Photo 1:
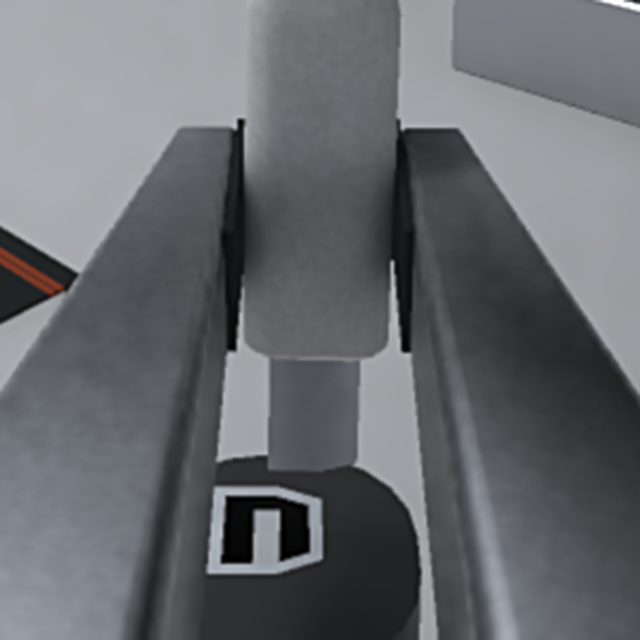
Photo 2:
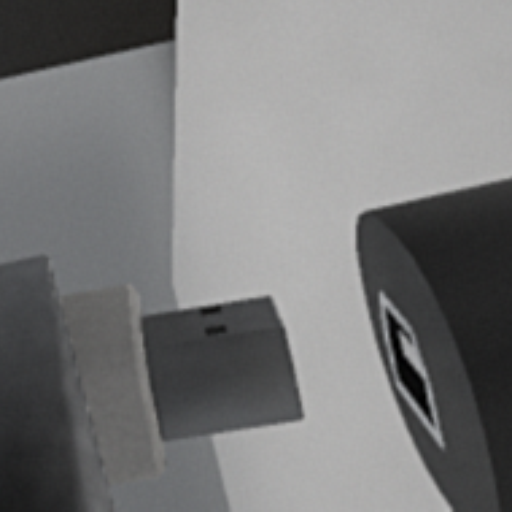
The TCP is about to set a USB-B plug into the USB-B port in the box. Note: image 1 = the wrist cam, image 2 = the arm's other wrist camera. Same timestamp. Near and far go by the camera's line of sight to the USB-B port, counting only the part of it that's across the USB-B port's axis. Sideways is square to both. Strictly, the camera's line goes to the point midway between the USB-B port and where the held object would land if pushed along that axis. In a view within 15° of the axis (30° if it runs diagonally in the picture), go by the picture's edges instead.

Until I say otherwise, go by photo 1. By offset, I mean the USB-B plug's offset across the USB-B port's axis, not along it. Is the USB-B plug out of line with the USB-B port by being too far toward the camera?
Yes
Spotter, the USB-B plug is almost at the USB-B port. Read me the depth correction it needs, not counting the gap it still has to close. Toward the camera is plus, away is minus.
-1.7 mm
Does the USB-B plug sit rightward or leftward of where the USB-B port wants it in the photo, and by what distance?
Rightward, 4.0 mm
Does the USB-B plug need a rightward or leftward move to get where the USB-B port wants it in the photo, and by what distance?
Leftward, 4.0 mm
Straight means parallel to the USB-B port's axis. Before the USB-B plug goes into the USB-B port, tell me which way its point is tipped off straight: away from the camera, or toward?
Toward
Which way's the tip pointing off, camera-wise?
Toward the camera.
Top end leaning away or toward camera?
away
